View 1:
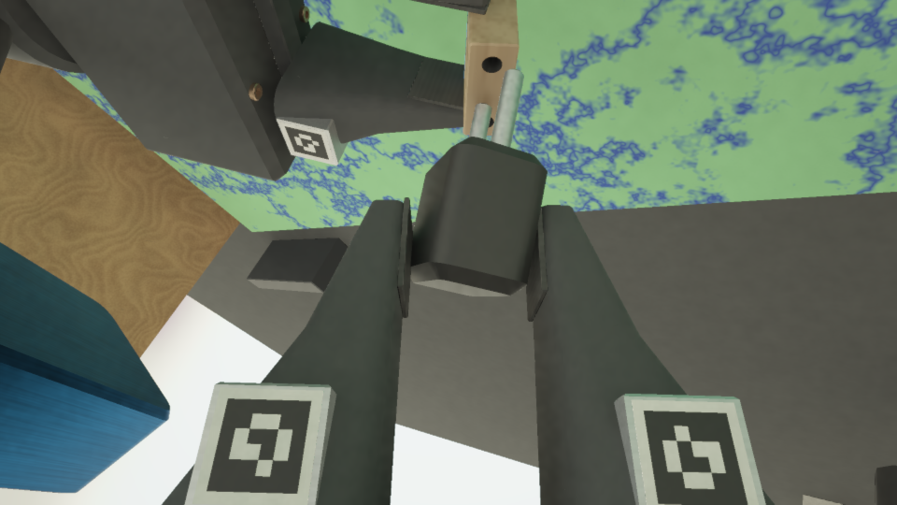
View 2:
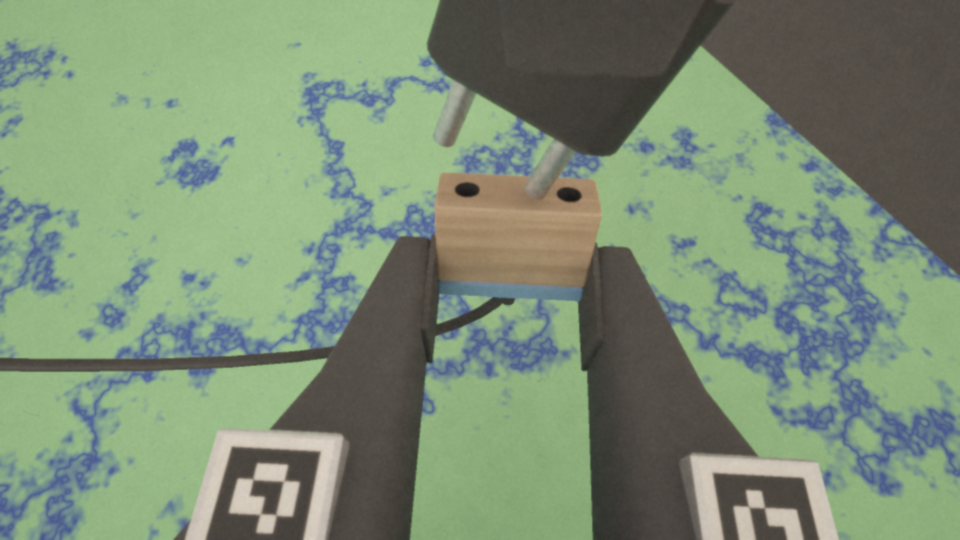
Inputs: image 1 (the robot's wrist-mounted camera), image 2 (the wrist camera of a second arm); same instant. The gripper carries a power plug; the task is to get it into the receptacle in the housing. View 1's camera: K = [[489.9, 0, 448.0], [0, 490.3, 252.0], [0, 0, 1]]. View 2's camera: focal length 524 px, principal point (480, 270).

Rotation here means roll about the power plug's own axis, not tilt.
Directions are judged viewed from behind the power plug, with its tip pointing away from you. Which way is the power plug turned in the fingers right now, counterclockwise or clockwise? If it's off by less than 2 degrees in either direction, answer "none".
clockwise
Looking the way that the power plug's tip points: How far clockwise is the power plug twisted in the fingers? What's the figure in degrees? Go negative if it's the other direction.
16
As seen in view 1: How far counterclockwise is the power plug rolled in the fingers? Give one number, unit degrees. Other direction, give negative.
-16
